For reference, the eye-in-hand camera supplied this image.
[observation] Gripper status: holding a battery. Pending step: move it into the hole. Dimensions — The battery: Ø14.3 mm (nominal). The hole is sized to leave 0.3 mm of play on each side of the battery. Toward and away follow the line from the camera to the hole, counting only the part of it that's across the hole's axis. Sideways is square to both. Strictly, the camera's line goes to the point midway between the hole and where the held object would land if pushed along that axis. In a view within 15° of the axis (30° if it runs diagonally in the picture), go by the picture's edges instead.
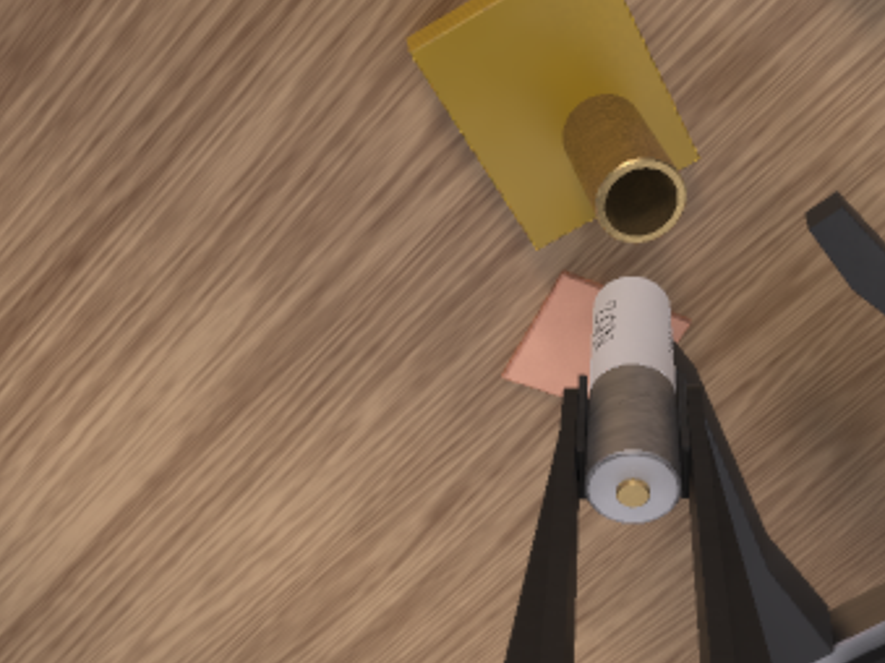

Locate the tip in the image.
(631, 308)

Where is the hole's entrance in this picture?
(641, 202)

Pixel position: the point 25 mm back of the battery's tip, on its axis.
(632, 388)

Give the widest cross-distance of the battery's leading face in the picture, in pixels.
77

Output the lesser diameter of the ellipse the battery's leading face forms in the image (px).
65

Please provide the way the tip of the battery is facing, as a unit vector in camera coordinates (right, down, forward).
[0.02, -0.57, 0.82]

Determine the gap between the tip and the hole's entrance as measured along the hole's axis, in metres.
0.019

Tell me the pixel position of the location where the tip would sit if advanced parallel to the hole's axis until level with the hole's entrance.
(608, 257)

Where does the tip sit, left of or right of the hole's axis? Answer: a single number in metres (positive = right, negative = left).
-0.011

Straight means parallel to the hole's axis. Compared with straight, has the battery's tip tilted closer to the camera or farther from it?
Farther from the camera.

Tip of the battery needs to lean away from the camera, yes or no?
No

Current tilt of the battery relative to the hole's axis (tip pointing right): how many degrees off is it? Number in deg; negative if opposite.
12

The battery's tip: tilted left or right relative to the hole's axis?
right

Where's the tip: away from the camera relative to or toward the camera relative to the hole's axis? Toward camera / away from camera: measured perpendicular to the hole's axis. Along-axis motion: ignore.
away

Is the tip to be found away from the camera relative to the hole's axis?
yes
